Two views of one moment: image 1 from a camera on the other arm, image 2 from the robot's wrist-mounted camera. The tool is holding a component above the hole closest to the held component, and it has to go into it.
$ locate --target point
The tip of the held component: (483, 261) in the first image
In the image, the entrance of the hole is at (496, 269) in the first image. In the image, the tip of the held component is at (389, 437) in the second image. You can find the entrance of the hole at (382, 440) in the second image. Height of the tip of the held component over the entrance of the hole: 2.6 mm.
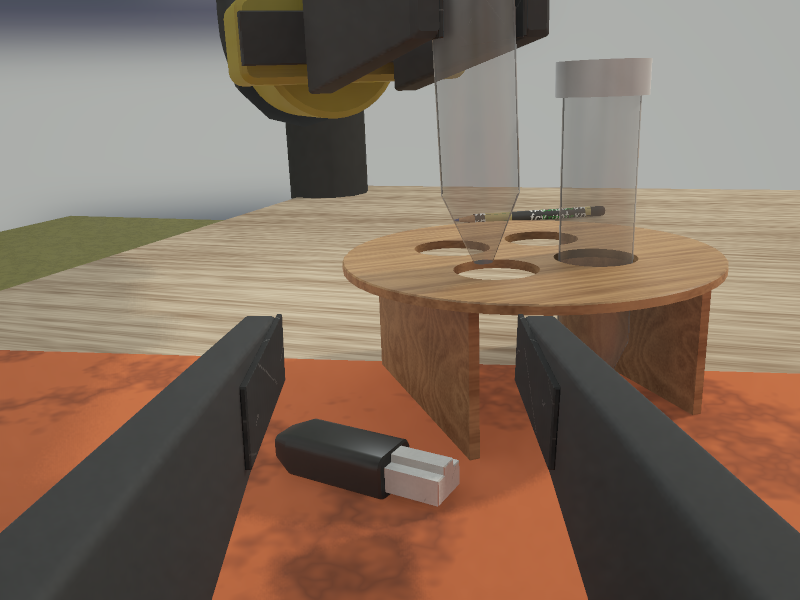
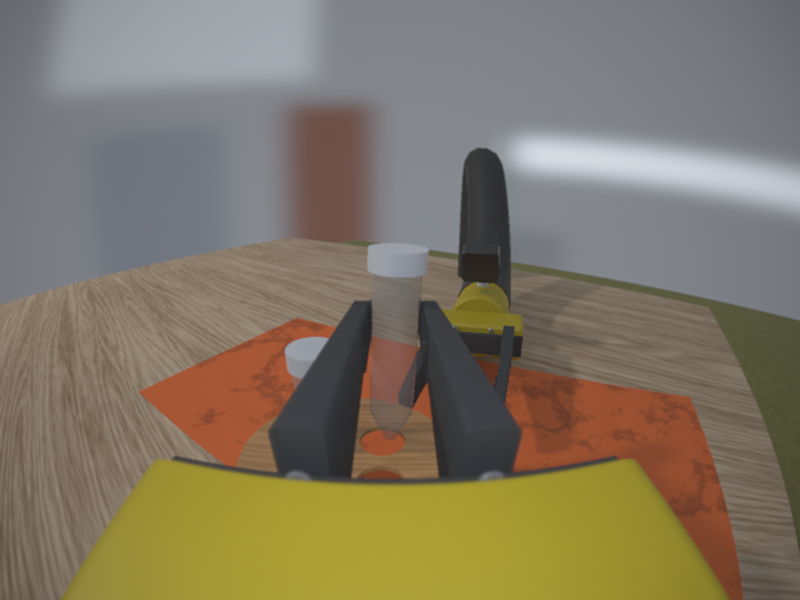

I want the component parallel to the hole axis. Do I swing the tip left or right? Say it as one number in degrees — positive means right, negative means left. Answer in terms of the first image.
-2
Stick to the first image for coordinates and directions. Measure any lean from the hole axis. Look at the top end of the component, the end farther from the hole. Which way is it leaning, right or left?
Left
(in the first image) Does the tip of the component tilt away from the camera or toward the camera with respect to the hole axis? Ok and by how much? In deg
Away, 1°
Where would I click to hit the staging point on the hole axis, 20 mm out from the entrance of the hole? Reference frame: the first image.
(496, 200)
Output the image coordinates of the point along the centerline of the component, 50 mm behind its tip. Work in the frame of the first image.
(475, 82)
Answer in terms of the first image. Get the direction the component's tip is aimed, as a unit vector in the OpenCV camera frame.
[0.07, 0.95, 0.29]
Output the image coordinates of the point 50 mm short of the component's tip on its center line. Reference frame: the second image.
(393, 358)
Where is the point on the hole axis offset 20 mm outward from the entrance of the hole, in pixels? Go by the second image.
(381, 412)
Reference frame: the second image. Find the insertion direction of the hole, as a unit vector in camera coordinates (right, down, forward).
[0.00, 0.96, 0.29]
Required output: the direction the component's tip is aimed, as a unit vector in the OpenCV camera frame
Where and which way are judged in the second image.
[-0.04, 0.96, 0.29]
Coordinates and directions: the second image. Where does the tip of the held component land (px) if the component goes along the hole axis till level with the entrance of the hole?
(389, 440)
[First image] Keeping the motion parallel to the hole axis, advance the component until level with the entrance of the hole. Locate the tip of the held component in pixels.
(483, 270)
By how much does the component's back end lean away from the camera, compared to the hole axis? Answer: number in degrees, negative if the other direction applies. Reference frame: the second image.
0
